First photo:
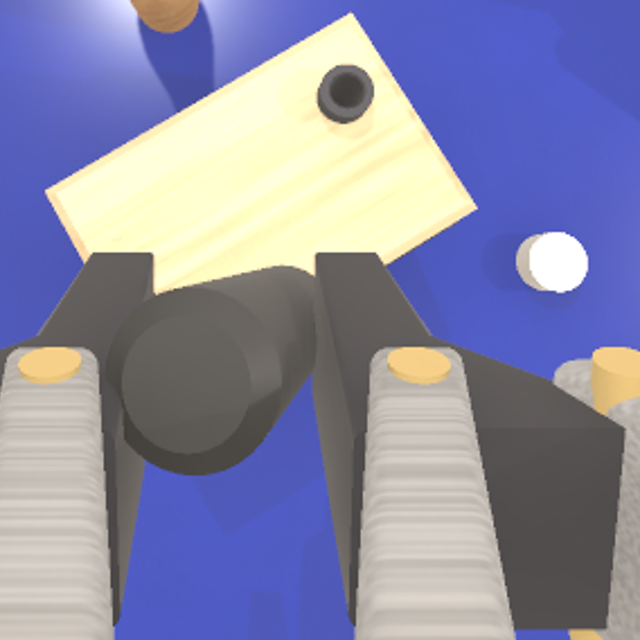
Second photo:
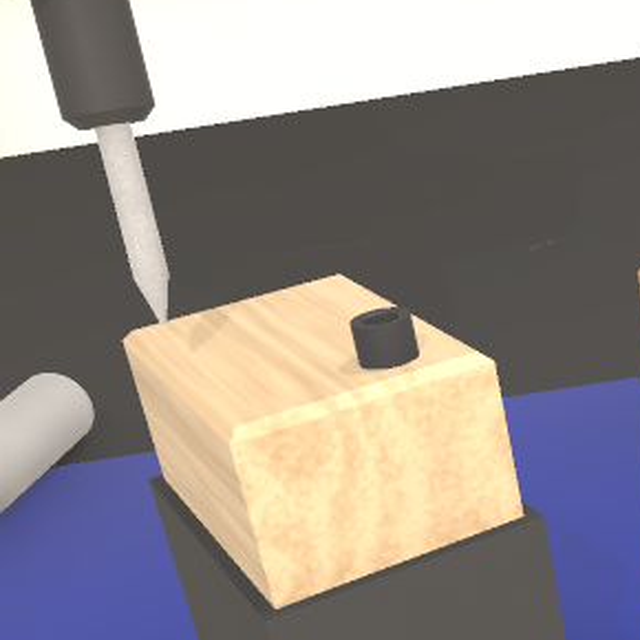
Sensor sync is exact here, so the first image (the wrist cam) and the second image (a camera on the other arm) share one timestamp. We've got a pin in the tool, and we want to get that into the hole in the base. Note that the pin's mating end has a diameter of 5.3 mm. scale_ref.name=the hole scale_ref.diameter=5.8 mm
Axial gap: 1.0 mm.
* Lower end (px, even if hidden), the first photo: [310, 301]
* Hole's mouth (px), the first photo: [347, 90]
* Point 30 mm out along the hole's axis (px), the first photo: [372, 49]
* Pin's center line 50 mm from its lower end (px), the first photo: [264, 331]
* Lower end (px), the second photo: [164, 324]
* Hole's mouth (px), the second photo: [380, 317]
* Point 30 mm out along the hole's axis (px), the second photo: [337, 125]
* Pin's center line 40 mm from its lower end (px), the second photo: [97, 68]
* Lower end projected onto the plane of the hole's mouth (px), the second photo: [165, 330]
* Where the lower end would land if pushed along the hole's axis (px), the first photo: [309, 300]
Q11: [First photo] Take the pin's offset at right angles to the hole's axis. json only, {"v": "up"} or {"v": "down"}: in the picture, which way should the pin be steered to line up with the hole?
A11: {"v": "up"}
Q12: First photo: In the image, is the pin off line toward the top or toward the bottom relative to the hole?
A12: Toward the bottom
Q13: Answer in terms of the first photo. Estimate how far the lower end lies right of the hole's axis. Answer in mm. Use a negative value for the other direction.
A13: -7
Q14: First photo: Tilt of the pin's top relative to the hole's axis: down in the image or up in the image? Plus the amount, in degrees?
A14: Down, 2°
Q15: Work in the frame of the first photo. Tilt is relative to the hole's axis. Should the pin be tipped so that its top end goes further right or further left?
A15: right
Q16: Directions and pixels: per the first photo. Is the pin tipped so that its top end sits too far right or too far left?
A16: left
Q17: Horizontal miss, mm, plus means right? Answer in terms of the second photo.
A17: -32 mm
